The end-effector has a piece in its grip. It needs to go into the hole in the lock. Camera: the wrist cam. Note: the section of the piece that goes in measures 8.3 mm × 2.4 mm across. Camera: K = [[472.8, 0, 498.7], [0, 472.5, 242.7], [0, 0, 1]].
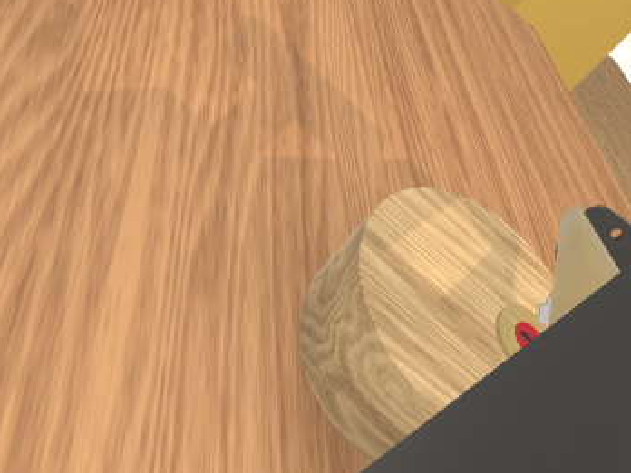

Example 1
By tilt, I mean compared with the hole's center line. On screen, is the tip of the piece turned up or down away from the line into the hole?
down

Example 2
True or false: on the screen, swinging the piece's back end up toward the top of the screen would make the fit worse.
True

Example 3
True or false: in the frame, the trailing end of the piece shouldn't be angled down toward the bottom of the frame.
False

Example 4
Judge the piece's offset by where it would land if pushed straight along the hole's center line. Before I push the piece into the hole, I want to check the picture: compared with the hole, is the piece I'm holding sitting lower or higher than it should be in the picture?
higher

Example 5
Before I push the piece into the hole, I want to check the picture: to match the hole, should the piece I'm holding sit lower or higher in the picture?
lower

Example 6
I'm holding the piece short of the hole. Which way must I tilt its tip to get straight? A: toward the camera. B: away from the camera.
B

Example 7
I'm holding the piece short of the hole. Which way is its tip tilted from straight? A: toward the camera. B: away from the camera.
A
